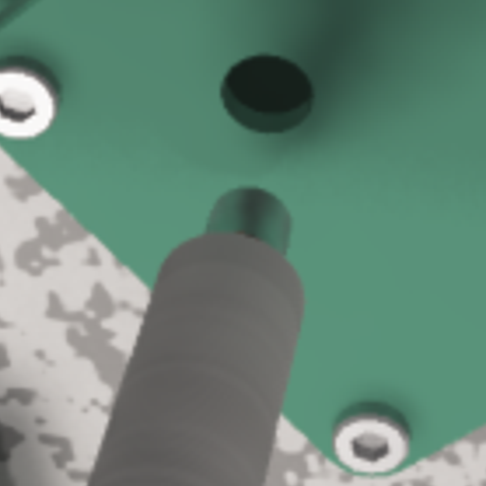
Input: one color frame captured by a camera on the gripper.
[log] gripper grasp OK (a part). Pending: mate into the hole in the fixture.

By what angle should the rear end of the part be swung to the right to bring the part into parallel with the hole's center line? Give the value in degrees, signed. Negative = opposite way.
3

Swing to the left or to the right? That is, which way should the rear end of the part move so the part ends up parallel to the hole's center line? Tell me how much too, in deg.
Right, 3°

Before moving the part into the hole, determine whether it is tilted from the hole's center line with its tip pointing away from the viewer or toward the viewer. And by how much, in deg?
Away, 2°

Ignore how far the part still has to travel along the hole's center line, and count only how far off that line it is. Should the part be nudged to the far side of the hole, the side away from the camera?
No

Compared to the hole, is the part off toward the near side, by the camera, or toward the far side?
Toward the far side, 6.7 mm.

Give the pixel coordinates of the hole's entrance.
x=267, y=94

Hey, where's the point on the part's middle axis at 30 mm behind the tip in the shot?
x=182, y=462

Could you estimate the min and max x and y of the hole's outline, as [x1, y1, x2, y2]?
[220, 54, 313, 133]

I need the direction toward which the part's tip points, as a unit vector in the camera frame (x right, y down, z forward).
[0.17, -0.52, 0.84]

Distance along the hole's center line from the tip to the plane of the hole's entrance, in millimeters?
7.9 mm

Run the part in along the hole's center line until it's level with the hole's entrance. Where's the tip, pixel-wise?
x=261, y=163
